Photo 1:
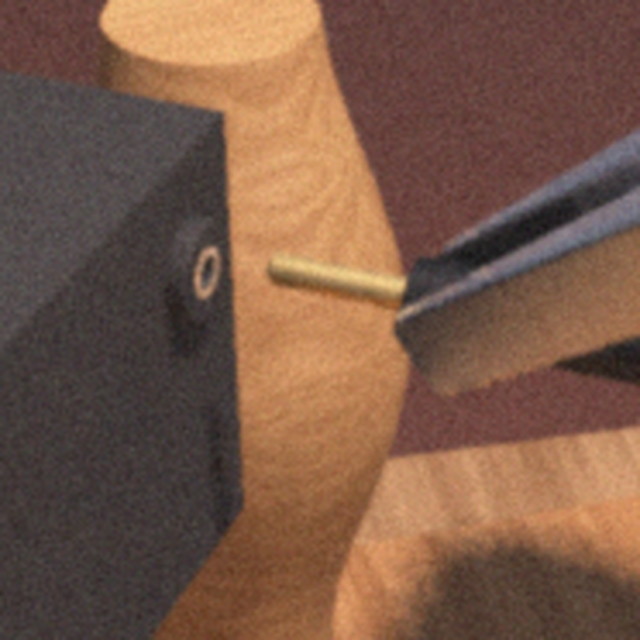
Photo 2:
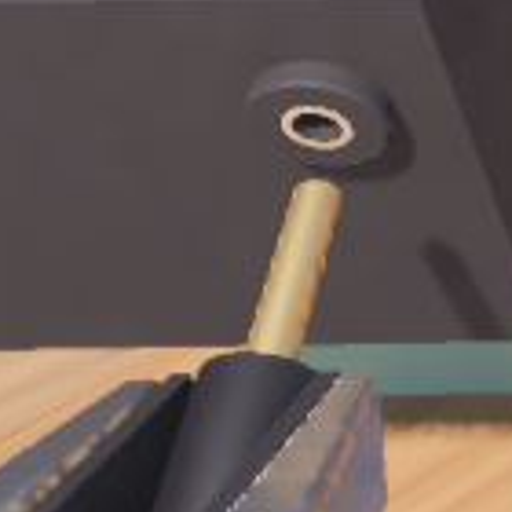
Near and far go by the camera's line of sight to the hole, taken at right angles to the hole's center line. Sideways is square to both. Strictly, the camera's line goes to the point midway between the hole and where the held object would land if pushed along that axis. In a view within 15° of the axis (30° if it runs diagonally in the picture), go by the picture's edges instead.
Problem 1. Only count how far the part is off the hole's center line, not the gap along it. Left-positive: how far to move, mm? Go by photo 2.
1.7 mm
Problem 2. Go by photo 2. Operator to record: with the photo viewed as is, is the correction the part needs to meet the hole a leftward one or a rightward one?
Leftward
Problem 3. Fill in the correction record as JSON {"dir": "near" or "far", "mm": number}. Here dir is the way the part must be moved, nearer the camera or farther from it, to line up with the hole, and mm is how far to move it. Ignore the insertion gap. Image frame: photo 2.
{"dir": "far", "mm": 1.8}
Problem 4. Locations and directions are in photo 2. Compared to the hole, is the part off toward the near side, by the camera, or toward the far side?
Toward the near side, 1.8 mm.
